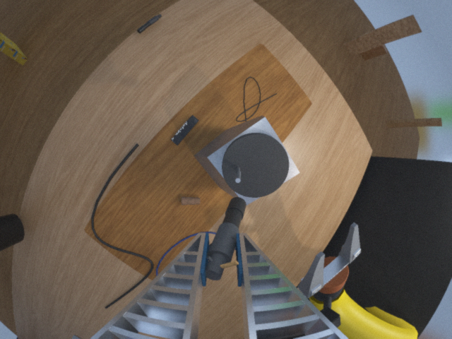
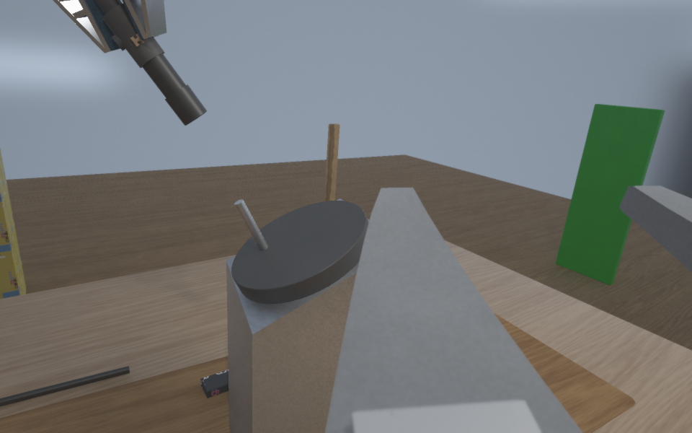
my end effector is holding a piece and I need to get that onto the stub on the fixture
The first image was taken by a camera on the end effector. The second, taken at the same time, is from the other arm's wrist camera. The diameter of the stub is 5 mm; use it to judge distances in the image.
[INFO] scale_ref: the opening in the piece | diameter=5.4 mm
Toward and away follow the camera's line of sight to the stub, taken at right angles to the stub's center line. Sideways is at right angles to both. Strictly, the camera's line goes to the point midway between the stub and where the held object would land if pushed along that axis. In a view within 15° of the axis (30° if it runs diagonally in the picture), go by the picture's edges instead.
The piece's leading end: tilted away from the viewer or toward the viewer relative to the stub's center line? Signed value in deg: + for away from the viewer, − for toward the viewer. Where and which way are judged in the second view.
-5

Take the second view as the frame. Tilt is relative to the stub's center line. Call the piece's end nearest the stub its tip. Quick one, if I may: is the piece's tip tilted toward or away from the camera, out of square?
Toward

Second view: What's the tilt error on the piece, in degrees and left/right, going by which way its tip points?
9° right

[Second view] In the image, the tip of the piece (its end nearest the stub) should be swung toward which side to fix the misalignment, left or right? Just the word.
left

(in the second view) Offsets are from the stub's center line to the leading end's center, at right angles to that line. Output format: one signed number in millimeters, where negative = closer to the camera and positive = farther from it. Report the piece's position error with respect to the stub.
1.6

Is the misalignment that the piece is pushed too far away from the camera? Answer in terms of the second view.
Yes
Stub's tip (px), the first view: (237, 180)
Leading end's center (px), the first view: (237, 204)
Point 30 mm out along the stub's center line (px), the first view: (237, 196)
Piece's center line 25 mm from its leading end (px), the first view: (230, 225)
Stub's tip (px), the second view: (238, 202)
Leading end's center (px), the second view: (196, 118)
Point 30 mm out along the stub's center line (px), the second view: (210, 149)
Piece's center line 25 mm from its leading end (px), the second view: (160, 70)
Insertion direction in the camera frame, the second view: [0.35, 0.82, 0.45]
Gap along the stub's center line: 45.4 mm
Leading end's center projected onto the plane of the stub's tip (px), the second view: (240, 199)
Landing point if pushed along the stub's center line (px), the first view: (238, 178)

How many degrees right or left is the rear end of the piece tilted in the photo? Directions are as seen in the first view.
10° left.

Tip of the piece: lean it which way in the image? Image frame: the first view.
Left
